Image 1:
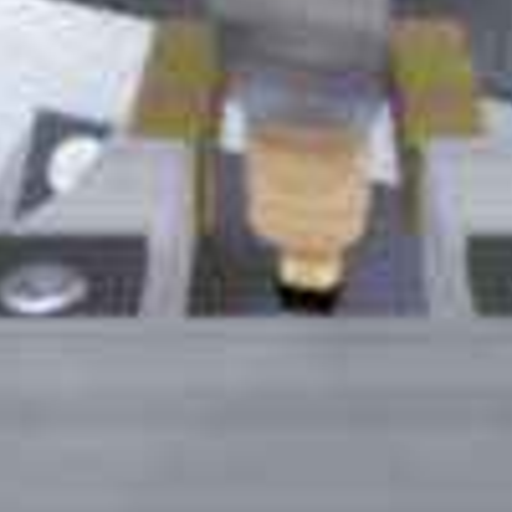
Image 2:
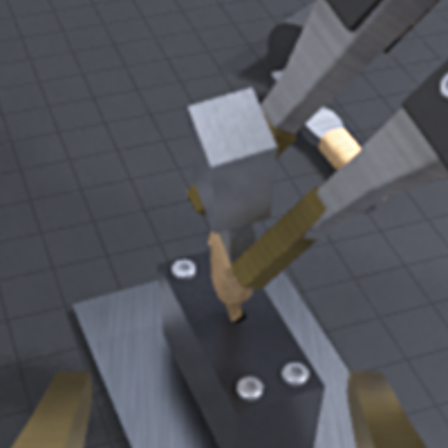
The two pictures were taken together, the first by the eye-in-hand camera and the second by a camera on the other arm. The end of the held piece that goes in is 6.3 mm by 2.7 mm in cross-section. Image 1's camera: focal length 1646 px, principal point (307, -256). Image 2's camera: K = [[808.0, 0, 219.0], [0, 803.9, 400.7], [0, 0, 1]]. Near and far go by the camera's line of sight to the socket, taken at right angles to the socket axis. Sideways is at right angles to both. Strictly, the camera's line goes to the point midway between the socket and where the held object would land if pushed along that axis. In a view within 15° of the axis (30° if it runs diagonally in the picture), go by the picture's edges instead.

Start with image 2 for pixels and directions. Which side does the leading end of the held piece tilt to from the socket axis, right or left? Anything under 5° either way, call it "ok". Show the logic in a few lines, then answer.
Leading end at (232, 309)
50 mm back along its center line: (232, 208)
If it were straight, that would be at (237, 141)
The difference has a component of 3.1 px left
At about 4.99 px/mm, that's 3.1 / 4.99 = 0.6 mm
Its rear end leans asin(0.6 / 50) = 1° that way, so its leading end points right
=> ok
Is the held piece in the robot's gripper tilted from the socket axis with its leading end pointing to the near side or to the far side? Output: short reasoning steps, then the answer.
Leading end at (232, 309)
50 mm back along its center line: (232, 208)
If it were straight, that would be at (237, 141)
The difference has a component of 54.0 px to the near side
At about 3.11 px/mm, that's 54.0 / 3.11 = 17.4 mm
Its rear end leans asin(17.4 / 50) = 20° that way, so its leading end points to the far side
=> far side
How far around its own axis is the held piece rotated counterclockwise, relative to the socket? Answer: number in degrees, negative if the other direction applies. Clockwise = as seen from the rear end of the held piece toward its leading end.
-4
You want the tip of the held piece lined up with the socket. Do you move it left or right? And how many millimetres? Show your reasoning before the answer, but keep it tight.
Leading end at (232, 309), socket at (236, 311)
Gap along the axis ≈ 2.3 mm
Pushed straight in, it lands at (232, 316)
Its miss has a component of 3.7 px left
Scale that way ≈ 3.88 px/mm
Offset = 3.7 / 3.88 = 1.0 mm
=> 1.0 mm right
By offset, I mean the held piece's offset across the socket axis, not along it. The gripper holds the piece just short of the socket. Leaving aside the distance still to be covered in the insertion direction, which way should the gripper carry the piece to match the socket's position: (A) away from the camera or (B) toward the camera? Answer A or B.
A
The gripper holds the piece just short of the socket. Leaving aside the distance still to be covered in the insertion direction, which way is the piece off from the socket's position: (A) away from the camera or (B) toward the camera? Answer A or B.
B
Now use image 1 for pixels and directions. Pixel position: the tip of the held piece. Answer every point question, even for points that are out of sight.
(308, 272)
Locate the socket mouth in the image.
(308, 293)
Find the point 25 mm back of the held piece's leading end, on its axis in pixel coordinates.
(308, 161)
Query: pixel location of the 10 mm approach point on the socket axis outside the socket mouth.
(339, 275)
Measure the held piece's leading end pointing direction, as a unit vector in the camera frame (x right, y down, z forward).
[0.00, 0.64, 0.77]
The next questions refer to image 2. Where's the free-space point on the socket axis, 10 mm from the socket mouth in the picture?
(237, 284)
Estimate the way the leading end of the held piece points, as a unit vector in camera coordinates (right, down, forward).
[0.02, 0.29, 0.96]
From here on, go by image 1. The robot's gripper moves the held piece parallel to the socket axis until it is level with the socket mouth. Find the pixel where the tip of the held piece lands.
(301, 276)
